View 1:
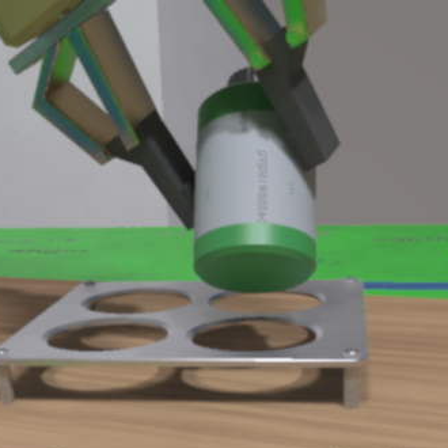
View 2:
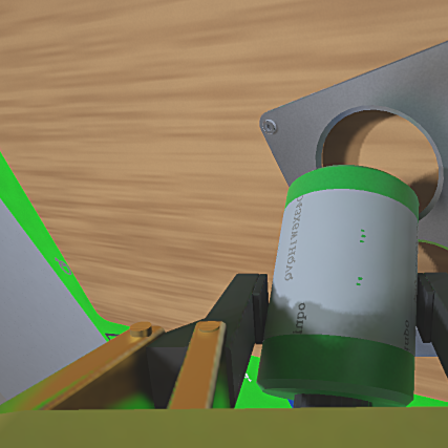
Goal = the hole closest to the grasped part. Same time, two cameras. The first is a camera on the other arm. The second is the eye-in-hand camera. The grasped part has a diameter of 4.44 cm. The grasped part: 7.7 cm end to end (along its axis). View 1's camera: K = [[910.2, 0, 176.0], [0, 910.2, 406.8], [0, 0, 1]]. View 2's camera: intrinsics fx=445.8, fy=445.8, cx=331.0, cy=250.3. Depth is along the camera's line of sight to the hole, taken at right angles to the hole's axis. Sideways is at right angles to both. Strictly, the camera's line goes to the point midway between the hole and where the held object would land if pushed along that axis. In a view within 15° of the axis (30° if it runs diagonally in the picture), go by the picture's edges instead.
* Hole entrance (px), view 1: (253,333)
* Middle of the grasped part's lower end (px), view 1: (254,274)
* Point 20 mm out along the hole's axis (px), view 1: (252,279)
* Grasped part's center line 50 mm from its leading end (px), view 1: (255,148)
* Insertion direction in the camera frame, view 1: [0.05, 0.94, 0.33]
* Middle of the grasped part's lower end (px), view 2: (352,199)
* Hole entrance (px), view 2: (376,172)
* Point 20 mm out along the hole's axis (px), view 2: (357,197)
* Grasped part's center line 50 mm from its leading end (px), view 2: (338,345)
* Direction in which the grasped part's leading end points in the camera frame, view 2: [0.10, -0.91, 0.40]
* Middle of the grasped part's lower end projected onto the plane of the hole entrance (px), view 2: (373,171)
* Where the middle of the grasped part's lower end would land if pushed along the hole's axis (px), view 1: (255,333)

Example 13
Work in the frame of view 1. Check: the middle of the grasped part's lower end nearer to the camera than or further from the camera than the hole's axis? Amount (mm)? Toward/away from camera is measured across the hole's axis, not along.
Nearer, 0.5 mm

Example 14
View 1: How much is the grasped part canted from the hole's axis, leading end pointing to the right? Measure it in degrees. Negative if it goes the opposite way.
-2

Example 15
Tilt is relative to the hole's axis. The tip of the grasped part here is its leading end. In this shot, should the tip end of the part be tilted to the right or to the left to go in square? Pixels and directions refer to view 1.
It should be tilted to the right.

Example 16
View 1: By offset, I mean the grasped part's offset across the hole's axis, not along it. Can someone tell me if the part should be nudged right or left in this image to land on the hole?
It should be nudged left.

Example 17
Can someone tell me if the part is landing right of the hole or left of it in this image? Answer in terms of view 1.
It's landing right of it.

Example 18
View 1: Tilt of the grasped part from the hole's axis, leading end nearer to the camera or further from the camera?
Nearer

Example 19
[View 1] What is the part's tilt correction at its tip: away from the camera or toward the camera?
The tip needs 33° away from the camera.

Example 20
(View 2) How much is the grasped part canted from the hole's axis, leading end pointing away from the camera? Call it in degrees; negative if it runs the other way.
-19

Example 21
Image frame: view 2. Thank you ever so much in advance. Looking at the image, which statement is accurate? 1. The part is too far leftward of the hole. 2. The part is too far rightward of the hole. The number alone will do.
1

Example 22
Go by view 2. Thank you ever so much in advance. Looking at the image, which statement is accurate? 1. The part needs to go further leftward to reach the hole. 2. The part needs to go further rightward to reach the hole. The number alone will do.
2
